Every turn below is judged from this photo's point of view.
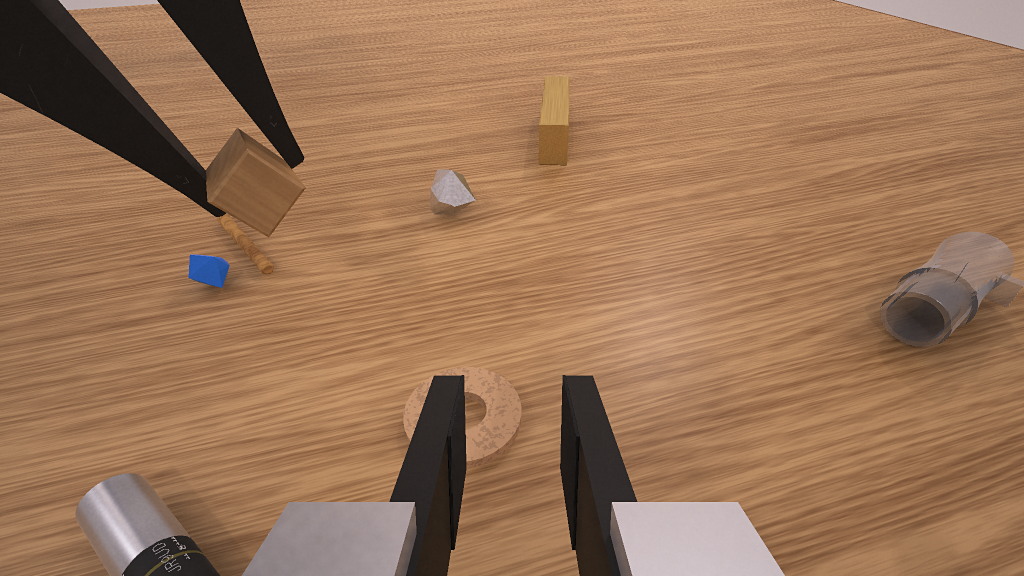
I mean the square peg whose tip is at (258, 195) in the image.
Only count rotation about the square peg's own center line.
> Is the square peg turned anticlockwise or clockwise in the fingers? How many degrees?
18° anticlockwise
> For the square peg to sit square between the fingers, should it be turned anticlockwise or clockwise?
Clockwise
